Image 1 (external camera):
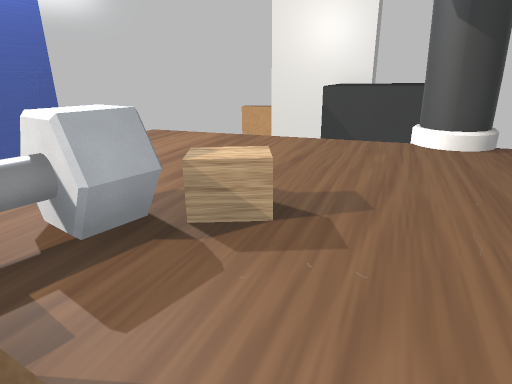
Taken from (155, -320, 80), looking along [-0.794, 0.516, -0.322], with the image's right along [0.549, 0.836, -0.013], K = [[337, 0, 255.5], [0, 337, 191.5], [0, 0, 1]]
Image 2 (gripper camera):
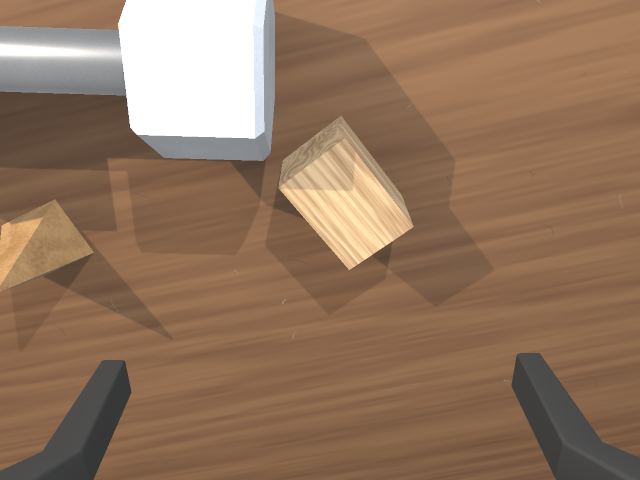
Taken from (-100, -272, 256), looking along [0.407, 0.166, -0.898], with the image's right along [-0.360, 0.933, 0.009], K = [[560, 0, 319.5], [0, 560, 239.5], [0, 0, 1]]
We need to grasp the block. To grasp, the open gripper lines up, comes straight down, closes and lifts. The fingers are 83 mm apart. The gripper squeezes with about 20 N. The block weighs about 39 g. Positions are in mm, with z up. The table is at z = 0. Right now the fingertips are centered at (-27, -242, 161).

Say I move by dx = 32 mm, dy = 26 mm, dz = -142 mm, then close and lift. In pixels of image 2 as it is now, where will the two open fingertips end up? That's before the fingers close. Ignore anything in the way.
(256, 245) and (431, 242)

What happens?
It slips out as the fingers close.
